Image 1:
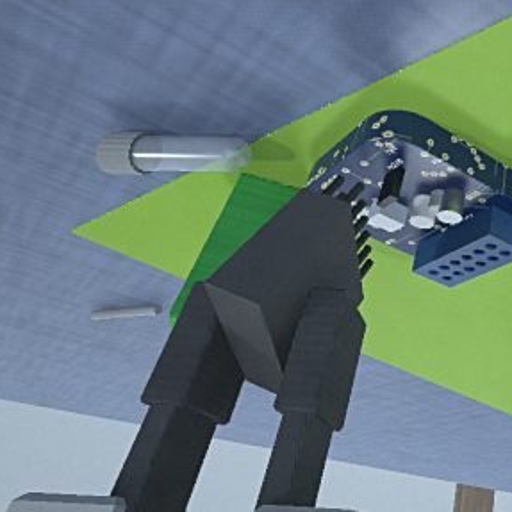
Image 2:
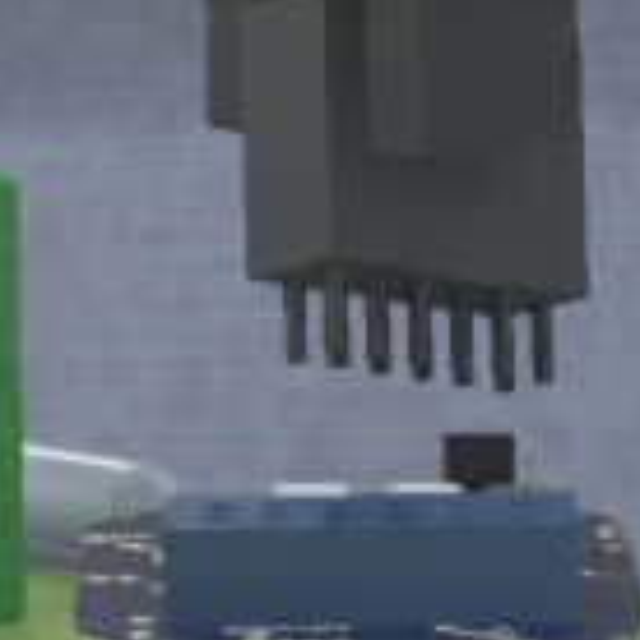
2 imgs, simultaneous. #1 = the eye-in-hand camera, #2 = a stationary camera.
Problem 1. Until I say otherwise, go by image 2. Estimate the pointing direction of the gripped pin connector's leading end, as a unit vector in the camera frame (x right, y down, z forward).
[0.01, 0.99, -0.14]

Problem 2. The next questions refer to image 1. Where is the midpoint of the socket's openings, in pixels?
x=468, y=263

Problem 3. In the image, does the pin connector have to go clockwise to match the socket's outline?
Yes.

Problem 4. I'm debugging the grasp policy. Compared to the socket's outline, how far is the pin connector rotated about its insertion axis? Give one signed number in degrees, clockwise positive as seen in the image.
-41°

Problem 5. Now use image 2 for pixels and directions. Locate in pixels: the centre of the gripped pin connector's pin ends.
x=421, y=371

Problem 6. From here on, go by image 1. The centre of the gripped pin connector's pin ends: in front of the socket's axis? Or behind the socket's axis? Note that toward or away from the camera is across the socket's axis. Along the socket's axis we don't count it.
In front

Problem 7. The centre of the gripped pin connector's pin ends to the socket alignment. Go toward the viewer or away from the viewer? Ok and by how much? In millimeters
Away, 23.3 mm

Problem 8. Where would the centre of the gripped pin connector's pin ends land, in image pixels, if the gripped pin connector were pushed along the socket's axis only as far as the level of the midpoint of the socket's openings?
x=362, y=202

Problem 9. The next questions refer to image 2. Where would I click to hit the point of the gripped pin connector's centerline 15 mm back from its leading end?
x=416, y=209

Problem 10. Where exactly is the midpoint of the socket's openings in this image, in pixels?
x=370, y=510

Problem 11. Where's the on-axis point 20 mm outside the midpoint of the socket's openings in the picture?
x=369, y=277

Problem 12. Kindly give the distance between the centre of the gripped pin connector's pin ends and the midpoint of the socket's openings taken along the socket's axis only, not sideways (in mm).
5.3 mm

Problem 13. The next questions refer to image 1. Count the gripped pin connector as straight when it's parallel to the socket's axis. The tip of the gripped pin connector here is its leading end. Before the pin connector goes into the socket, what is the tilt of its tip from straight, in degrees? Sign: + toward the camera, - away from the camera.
-10°

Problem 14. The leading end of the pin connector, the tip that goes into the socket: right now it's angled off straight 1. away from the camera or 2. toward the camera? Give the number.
1

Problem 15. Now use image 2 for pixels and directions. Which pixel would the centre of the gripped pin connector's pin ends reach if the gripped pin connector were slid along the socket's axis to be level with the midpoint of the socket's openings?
x=421, y=429

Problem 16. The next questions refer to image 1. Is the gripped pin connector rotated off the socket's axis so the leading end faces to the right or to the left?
Right

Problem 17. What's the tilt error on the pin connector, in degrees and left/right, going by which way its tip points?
19° right

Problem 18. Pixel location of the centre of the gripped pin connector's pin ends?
x=356, y=222

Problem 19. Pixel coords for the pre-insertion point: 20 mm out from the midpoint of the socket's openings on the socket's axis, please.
x=457, y=337

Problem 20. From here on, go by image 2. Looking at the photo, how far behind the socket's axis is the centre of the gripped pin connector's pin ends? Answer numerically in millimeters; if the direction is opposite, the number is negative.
+37.4
